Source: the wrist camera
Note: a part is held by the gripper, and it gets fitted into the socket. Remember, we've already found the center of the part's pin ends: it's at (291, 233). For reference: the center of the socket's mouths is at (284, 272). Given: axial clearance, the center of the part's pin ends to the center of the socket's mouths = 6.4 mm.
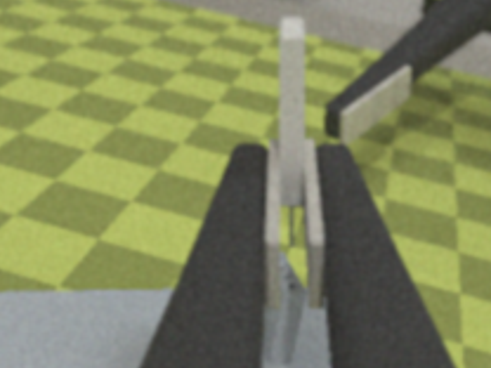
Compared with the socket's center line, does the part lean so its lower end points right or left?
Right
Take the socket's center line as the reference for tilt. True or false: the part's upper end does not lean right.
true
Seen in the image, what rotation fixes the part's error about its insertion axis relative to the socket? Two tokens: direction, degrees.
anticlockwise 19
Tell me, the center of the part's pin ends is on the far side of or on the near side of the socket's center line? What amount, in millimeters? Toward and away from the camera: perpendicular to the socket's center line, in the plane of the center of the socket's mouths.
0.6 mm to the far side
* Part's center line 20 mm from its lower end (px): (291, 113)
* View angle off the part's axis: 61°
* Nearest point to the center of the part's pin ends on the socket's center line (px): (291, 235)
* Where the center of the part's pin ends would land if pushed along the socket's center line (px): (283, 270)
